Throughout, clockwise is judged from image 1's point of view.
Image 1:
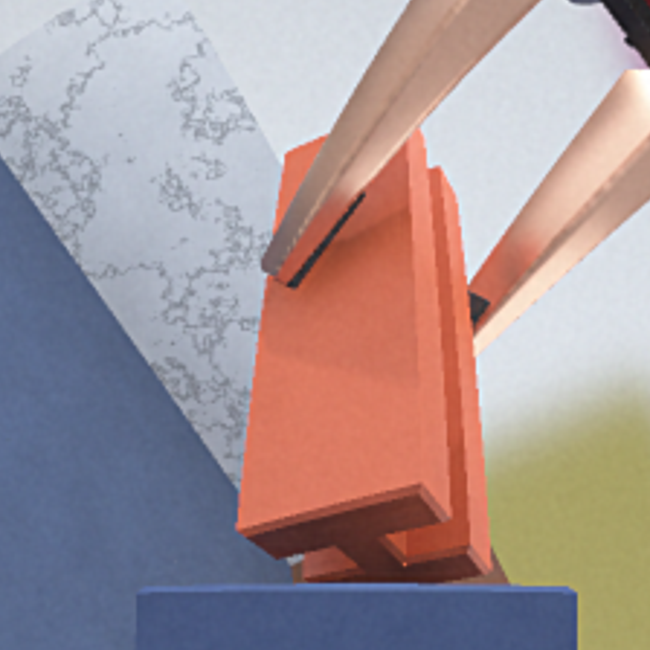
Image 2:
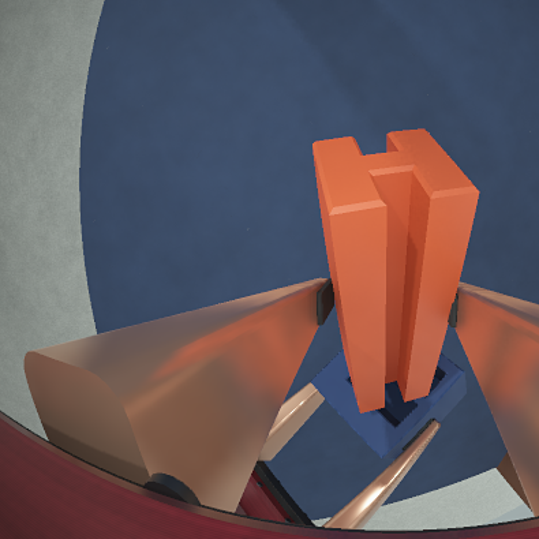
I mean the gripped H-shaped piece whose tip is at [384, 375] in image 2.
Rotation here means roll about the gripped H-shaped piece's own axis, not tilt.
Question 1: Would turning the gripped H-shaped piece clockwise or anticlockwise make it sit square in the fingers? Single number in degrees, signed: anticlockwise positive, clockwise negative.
16.8
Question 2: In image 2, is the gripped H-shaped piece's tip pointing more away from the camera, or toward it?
Away
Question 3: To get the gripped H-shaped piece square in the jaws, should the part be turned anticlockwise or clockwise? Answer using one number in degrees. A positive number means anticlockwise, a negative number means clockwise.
16.8
